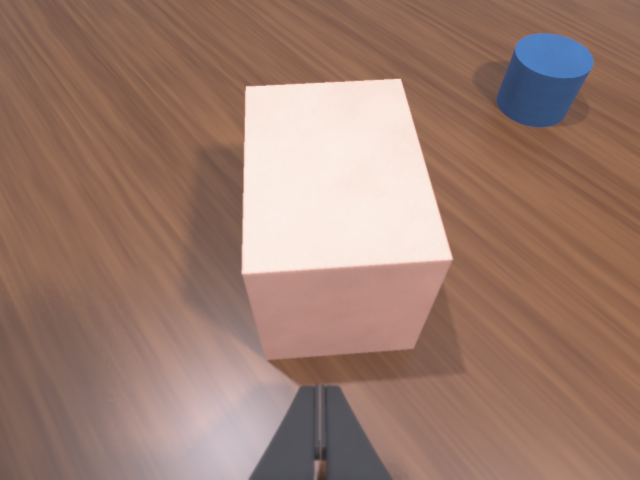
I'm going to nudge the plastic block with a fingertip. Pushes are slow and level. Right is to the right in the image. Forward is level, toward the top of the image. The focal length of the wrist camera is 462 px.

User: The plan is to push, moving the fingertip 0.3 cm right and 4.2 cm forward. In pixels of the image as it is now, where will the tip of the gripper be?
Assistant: (328, 265)

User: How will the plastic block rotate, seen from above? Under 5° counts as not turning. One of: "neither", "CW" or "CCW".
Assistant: neither

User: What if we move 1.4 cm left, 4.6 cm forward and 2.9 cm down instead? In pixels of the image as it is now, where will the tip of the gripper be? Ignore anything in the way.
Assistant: (283, 296)
